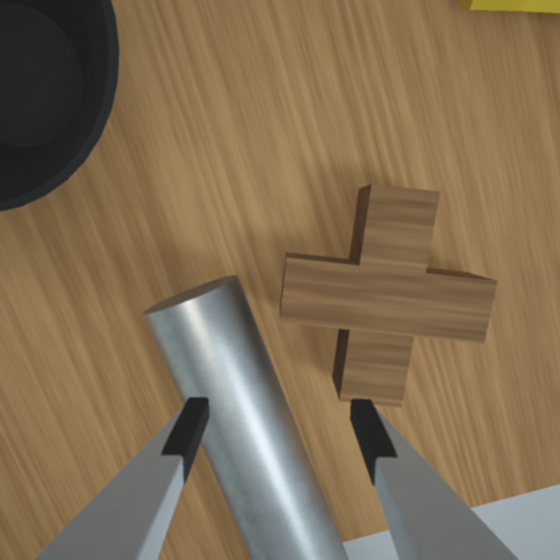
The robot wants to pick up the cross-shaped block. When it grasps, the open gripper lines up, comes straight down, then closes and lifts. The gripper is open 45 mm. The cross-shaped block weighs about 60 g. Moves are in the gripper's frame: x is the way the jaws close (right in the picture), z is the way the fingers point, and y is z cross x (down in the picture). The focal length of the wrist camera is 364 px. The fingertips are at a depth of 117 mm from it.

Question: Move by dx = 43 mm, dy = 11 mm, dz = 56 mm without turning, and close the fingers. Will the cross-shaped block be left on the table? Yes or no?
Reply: No
